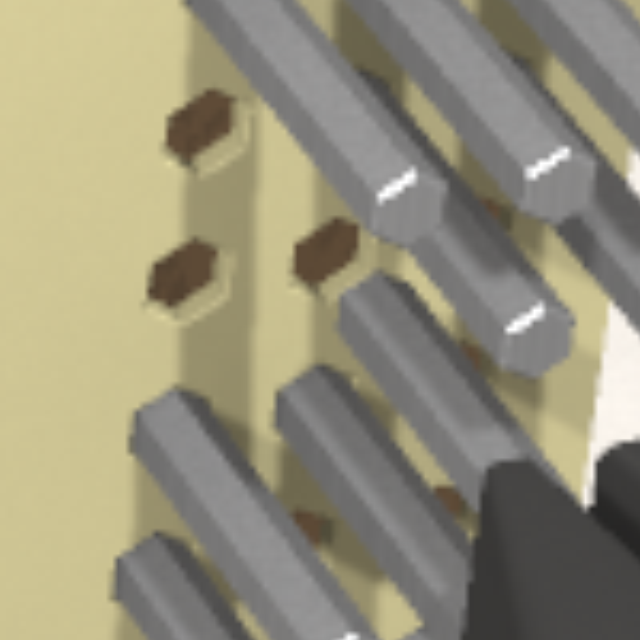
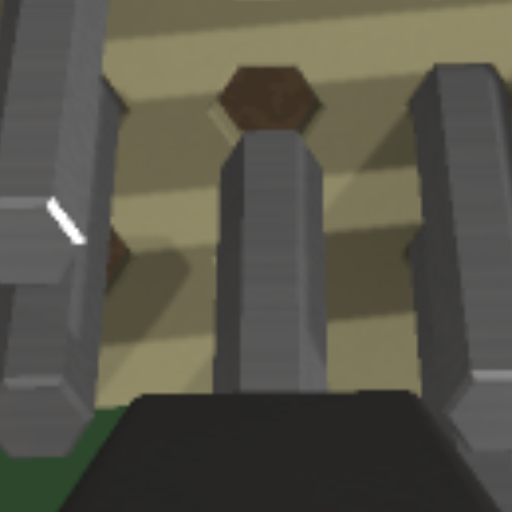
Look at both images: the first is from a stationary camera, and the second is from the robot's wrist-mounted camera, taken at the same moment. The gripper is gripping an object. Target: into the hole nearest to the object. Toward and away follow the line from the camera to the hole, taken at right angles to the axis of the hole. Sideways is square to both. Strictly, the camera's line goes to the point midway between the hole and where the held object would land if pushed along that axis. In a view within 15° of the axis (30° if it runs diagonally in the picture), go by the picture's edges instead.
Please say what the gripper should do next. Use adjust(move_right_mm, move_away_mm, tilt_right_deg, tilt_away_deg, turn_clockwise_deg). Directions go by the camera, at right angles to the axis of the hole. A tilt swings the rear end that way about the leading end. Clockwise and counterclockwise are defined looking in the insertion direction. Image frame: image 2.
adjust(-0.3, 0.0, 0, 0, 0)
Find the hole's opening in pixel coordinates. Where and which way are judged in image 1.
(333, 260)
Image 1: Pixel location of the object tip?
(370, 304)
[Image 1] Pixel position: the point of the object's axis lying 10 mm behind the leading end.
(434, 385)
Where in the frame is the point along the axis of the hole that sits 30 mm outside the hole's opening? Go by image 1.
(525, 506)
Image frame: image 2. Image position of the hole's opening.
(266, 109)
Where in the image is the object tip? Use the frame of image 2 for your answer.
(271, 164)
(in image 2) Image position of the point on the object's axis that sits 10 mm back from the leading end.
(270, 266)
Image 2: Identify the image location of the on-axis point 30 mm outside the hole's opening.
(267, 432)
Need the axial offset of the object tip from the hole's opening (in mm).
5.9 mm
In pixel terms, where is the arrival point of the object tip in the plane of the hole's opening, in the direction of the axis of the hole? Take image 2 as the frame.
(270, 109)
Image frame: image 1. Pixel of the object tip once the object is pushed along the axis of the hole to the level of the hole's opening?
(333, 257)
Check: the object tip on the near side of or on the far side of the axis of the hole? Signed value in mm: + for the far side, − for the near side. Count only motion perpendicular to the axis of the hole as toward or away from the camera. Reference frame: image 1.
-0.2
